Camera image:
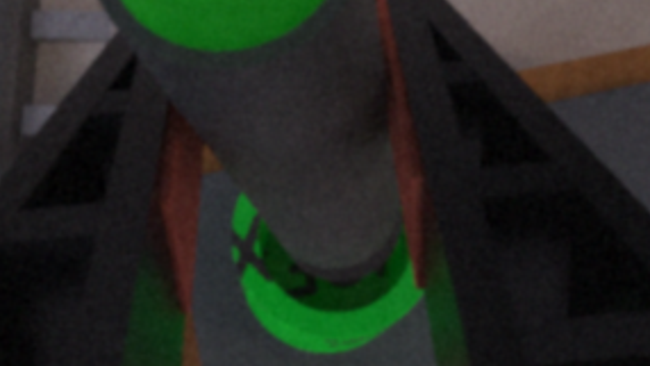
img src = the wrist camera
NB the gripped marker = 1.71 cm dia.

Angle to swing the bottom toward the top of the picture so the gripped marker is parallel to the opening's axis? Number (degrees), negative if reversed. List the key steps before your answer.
Bottom at [341, 220]
50 mm back along its center line: [301, 121]
If it were straight, that would be at [369, 135]
The difference has a component of 13.0 px toward the top of the picture
At about 10.08 px/mm, that's 13.0 / 10.08 = 1.3 mm
Its top leans asin(1.3 / 50) = 1° that way, so its bottom points toward the bottom of the picture
Final answer: 1
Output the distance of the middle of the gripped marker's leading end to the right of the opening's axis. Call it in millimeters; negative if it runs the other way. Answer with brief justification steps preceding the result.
Bottom at [341, 220], opening at [336, 232]
Gap along the axis ≈ 11.3 mm
Pushed straight in, it lands at [337, 233]
Its miss has a component of 0.6 px to the right
Scale that way ≈ 6.63 px/mm
Offset = 0.6 / 6.63 = 0.1 mm
Final answer: 0.1
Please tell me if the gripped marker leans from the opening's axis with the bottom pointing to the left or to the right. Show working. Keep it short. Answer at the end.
Bottom at [341, 220]
50 mm back along its center line: [301, 121]
If it were straight, that would be at [369, 135]
The difference has a component of 67.8 px to the left
At about 10.37 px/mm, that's 67.8 / 10.37 = 6.5 mm
Its top leans asin(6.5 / 50) = 7° that way, so its bottom points to the right
Final answer: right
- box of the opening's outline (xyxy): [258, 155, 414, 312]
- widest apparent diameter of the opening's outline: 157 px
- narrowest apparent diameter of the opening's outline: 156 px
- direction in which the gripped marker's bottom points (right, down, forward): [0.04, 0.34, 0.94]
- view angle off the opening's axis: 9 degrees
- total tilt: 8 degrees
